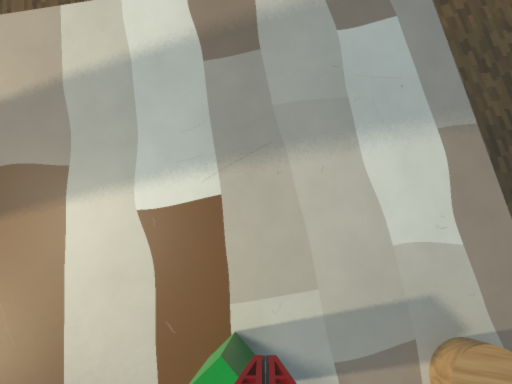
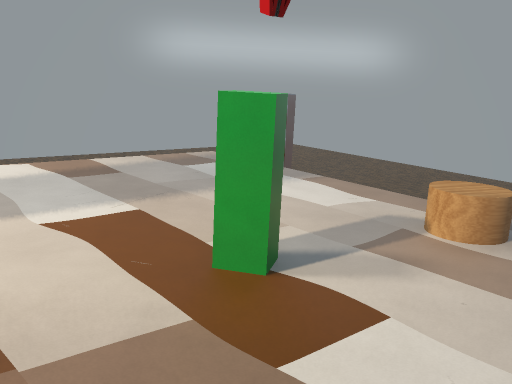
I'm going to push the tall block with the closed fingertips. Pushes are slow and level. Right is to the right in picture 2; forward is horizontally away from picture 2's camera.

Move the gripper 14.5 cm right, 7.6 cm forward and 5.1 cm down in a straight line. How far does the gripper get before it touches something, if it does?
All the way
